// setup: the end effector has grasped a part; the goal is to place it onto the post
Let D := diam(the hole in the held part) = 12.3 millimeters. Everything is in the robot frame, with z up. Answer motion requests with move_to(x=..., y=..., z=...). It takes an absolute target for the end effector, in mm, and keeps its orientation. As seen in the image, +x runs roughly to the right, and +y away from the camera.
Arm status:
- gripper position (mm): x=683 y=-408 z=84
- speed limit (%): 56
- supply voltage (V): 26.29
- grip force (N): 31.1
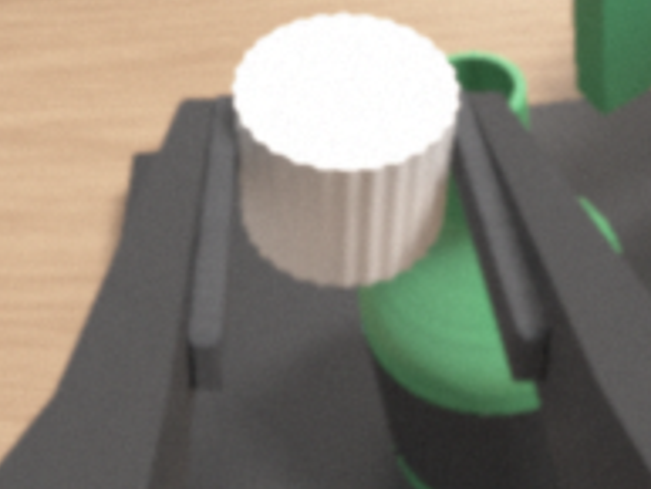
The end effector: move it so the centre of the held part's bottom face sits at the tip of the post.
move_to(x=695, y=-393, z=82)
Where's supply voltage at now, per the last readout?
26.29 V
